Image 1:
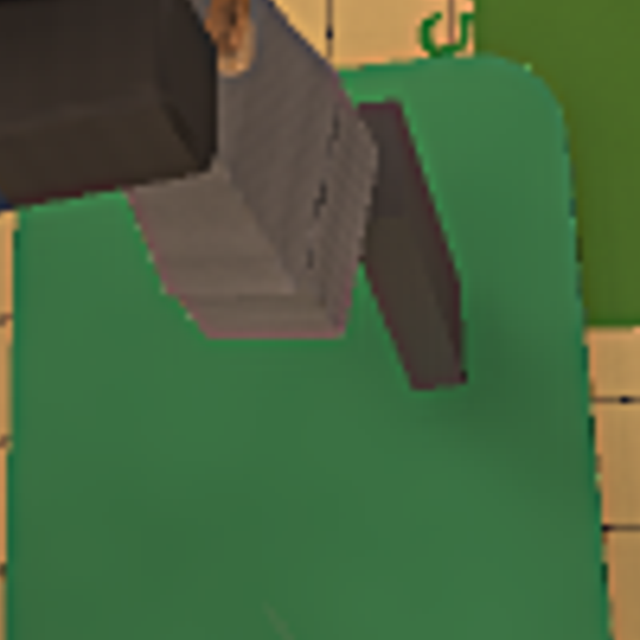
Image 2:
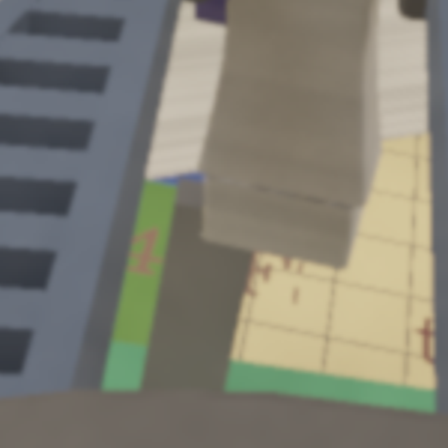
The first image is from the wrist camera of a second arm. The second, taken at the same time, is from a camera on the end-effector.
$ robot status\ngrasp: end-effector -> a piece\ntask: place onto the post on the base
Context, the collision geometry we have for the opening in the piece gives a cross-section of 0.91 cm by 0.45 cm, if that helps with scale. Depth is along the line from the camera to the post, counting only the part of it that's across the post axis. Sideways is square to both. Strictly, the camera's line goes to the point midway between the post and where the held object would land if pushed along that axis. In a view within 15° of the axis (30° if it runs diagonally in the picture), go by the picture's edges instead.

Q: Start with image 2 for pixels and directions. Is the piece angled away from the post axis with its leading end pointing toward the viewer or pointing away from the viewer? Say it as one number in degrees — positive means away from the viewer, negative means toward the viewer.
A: 7

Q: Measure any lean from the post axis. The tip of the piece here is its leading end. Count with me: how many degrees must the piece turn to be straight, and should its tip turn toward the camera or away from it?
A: 7 degrees, toward the camera.

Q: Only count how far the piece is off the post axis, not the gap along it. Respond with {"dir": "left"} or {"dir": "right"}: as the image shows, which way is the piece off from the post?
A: {"dir": "right"}

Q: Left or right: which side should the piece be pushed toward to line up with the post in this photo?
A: left

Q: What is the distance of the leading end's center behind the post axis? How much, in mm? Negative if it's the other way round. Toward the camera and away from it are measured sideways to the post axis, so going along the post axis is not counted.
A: -4.5

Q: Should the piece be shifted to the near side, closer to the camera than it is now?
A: No

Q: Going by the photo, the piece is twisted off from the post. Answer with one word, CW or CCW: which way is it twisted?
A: CW

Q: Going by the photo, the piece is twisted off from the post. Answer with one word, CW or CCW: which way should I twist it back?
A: CCW

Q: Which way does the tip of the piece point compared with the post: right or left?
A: Right
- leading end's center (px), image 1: [294, 243]
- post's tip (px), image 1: [372, 160]
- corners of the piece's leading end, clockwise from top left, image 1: [246, 151], [381, 147], [345, 340], [203, 342]
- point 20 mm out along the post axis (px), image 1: [319, 17]
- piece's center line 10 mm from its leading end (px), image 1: [244, 164]
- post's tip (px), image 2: [220, 197]
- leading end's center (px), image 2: [285, 220]
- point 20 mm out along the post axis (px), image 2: [254, 25]
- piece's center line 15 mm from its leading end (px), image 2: [296, 100]
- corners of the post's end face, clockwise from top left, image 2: [179, 177], [264, 191], [261, 217], [173, 203]
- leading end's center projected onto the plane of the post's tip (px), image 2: [281, 240]
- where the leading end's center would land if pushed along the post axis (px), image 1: [301, 257]

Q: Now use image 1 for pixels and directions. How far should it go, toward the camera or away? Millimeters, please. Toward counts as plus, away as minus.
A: -4.6 mm
